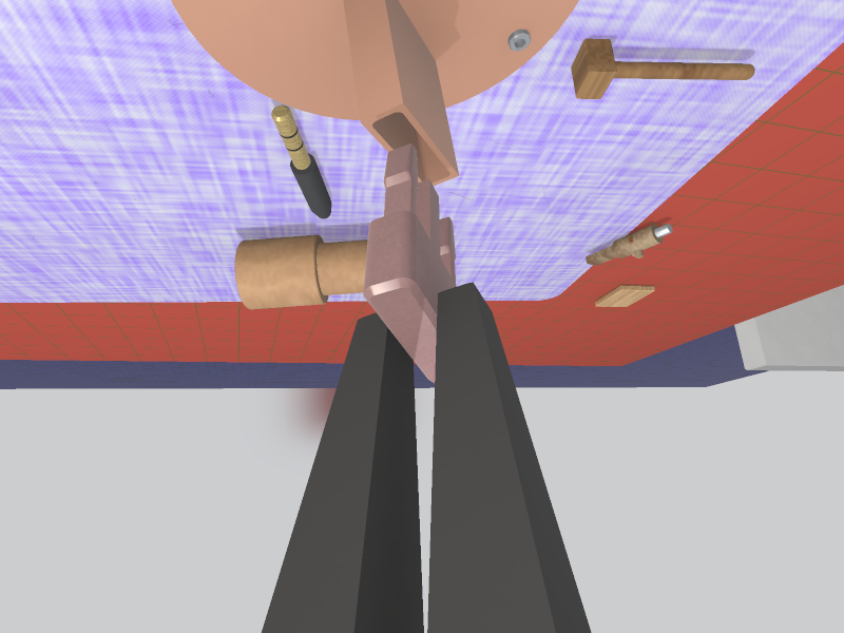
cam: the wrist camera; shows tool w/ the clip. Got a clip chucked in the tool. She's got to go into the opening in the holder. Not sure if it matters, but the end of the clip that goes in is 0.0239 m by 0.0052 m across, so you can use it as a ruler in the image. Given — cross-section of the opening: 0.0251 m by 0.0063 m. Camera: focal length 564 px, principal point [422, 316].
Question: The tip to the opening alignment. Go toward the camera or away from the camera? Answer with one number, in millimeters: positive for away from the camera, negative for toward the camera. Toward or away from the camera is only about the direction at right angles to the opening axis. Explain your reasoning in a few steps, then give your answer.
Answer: Tip at [422, 190], opening at [414, 151]
Gap along the axis ≈ 8.9 mm
Pushed straight in, it lands at [415, 153]
Its miss has a component of 1.7 px away from the camera
Scale that way ≈ 3.02 px/mm
Offset = 1.7 / 3.02 = 0.6 mm
Answer: -0.6

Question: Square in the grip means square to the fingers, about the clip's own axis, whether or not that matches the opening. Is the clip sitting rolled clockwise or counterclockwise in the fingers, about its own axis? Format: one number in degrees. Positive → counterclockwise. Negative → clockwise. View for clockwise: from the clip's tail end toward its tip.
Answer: -4

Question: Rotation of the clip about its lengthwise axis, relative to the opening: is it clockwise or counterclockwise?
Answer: Clockwise

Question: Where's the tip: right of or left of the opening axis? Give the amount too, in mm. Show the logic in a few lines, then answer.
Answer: Tip at [422, 190], opening at [414, 151]
Gap along the axis ≈ 8.9 mm
Pushed straight in, it lands at [415, 153]
Its miss has a component of 0.8 px right
Scale that way ≈ 4.95 px/mm
Offset = 0.8 / 4.95 = 0.2 mm
Answer: Right, 0.2 mm

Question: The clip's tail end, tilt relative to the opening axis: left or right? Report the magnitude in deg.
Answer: Left, 6 degrees

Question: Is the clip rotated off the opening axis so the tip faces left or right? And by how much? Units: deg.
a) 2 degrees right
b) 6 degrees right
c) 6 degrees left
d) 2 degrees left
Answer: b

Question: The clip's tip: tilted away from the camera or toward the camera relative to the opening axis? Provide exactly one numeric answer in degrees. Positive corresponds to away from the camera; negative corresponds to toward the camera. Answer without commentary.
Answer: 19

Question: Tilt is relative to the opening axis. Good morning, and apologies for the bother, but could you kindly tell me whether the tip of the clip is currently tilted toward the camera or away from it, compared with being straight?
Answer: Away
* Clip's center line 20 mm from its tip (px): [422, 264]
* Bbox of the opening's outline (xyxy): [369, 109, 452, 185]
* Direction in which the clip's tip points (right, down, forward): [0.00, -0.79, 0.62]
